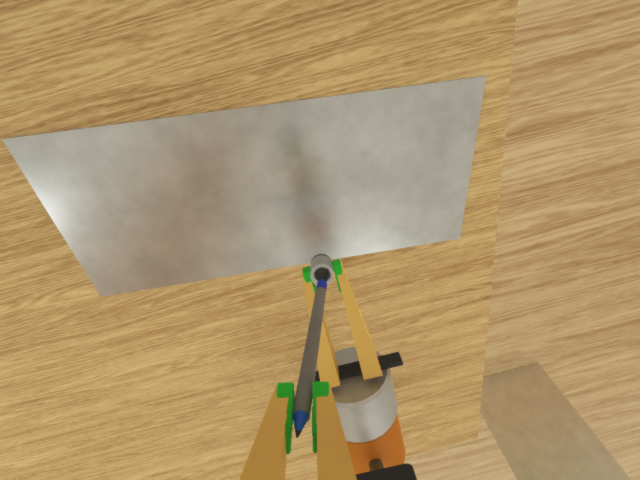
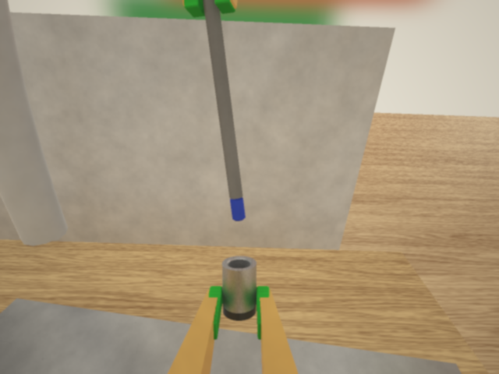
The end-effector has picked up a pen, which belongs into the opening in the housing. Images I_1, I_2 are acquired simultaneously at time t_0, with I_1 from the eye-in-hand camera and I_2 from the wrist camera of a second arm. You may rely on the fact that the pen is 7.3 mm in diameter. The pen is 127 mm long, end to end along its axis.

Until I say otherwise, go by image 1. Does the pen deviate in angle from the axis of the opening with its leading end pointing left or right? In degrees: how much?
6 degrees right
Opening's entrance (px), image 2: (239,262)
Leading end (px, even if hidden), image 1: (322,283)
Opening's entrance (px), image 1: (322,275)
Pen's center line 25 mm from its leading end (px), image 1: (319,300)
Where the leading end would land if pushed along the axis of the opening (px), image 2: (239,260)
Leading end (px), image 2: (239,219)
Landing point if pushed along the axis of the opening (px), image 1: (321,272)
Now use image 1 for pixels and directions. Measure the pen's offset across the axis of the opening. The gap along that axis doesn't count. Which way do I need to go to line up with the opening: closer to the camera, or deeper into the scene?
Deeper into the scene.
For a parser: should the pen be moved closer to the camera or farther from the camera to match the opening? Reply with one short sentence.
It should be moved farther from the camera.
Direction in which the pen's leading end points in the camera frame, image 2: [0.11, 0.97, 0.19]
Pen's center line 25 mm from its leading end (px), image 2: (233,174)
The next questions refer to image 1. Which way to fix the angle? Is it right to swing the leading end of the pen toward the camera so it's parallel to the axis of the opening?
No
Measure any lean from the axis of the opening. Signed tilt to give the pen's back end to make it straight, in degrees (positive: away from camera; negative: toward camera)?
-4°
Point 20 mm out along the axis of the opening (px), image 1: (322,284)
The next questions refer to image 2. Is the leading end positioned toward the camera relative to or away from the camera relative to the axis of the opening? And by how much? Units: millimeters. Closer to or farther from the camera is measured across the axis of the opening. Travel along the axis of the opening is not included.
3 mm away
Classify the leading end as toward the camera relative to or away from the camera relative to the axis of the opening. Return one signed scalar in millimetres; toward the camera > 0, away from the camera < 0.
-3
